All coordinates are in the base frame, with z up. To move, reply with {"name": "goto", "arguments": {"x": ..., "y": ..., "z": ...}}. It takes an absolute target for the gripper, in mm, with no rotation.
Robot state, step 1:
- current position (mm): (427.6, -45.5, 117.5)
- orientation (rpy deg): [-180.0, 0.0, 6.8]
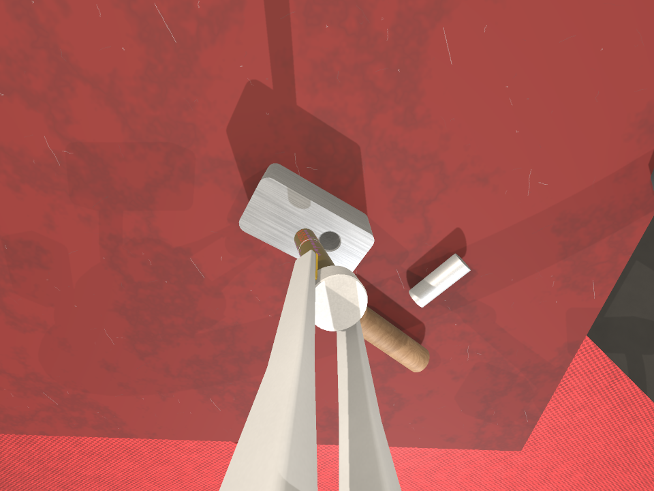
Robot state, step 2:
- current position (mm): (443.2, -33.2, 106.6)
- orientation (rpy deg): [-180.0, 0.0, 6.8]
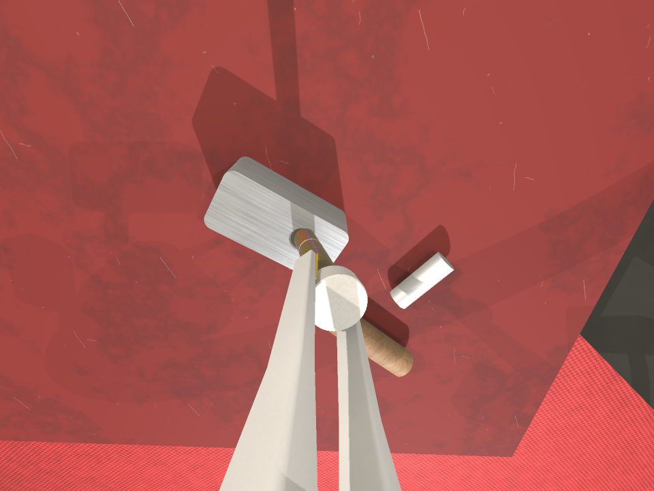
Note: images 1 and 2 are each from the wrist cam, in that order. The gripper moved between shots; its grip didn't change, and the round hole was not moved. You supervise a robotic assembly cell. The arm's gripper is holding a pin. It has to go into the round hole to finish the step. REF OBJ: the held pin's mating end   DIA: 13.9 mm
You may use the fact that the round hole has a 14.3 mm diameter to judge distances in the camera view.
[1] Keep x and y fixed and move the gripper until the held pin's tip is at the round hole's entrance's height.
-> {"name": "goto", "arguments": {"x": 443.2, "y": -33.2, "z": 103.5}}
